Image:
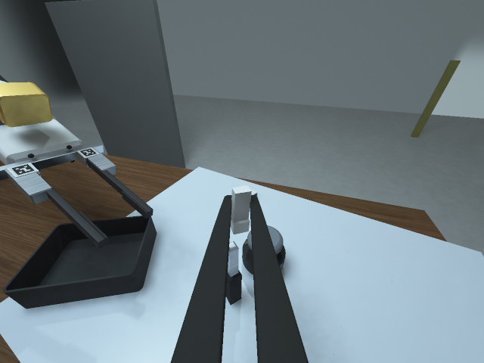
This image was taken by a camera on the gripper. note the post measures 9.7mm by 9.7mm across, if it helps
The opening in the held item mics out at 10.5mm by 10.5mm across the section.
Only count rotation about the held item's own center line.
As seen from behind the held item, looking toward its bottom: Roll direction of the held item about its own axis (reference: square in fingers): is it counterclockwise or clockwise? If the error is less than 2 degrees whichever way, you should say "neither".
Counterclockwise
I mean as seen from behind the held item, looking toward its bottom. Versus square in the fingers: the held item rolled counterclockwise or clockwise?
Counterclockwise
